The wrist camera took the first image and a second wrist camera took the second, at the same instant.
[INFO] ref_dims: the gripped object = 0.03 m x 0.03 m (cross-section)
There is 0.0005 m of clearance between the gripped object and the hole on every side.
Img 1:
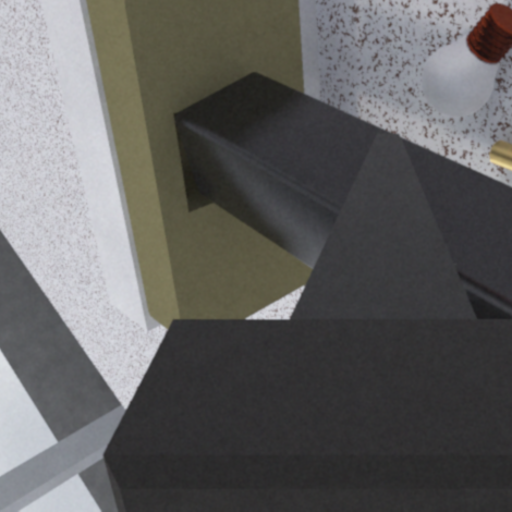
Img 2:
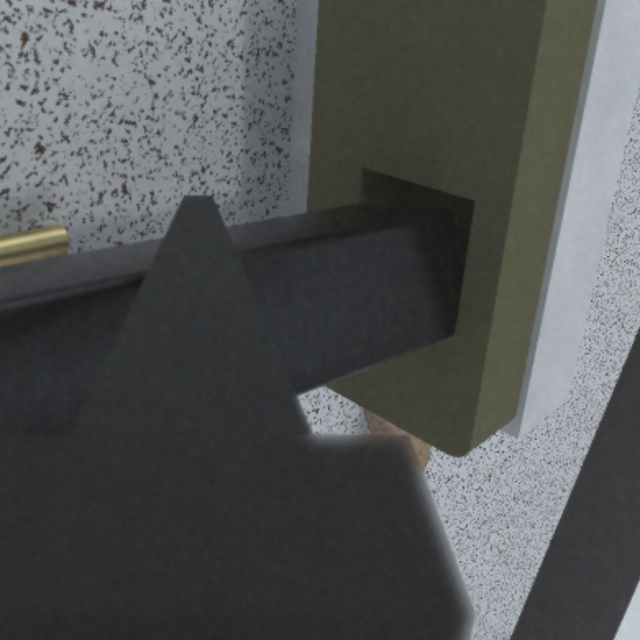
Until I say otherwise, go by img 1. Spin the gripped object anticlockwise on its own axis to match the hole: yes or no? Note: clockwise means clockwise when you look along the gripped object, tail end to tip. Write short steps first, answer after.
Across its tip, its midline runs from (187, 158) to (267, 111)
Matched to the hole, that would run from (185, 148) to (268, 121)
So it's rolled about 14° anticlockwise
=> No

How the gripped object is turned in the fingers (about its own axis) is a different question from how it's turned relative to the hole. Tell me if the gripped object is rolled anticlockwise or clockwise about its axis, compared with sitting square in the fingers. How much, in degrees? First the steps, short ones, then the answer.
Across its tip, its midline runs from (187, 158) to (267, 111)
Square in the fingers, that would run from (185, 148) to (268, 121)
So it's rolled about 14° anticlockwise
=> Anticlockwise, 14 deg

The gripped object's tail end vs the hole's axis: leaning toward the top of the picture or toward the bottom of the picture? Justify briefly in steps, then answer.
Tip at (229, 134)
50 mm back along its center line: (349, 200)
If it were straight, that would be at (348, 179)
The difference has a component of 19.3 px toward the bottom of the picture
At about 3.94 px/mm, that's 19.3 / 3.94 = 4.9 mm
Its tail end leans asin(4.9 / 50) = 6° that way, so its tip points toward the top of the picture
=> Down

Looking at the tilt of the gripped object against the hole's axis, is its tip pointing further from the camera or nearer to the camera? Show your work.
If it were straight, the gripped object would be seen about 38° from end-on
It's seen about 43° from end-on
Its tail end leans 43 - 38 = 5° further from the camera, so its tip points nearer to the camera
=> Nearer

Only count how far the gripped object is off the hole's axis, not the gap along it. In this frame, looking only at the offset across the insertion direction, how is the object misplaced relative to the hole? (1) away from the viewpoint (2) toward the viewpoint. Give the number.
2

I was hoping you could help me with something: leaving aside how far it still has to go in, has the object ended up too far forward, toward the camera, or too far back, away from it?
forward
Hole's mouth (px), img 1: (226, 149)
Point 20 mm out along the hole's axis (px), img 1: (268, 166)
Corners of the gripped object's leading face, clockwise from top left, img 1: (172, 114), (258, 69), (276, 150), (201, 198)
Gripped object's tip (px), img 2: (399, 268)
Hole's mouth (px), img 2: (408, 244)
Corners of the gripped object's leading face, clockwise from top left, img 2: (347, 203), (454, 208), (455, 339), (351, 320)
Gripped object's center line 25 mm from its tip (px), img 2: (330, 286)
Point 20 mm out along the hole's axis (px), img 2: (354, 268)
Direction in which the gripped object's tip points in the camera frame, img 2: [0.75, -0.16, 0.64]
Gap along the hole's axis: 2.3 mm
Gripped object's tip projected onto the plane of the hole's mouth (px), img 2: (404, 265)
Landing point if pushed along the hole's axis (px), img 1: (225, 132)

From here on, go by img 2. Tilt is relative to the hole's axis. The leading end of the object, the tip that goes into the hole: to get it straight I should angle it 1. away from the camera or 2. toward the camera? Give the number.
2

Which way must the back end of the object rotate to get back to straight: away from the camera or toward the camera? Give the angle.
Away from the camera, 4°

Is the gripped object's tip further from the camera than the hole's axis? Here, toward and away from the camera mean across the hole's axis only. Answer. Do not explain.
Yes

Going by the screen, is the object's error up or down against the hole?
The error is down on the screen.

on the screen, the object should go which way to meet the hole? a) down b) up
b
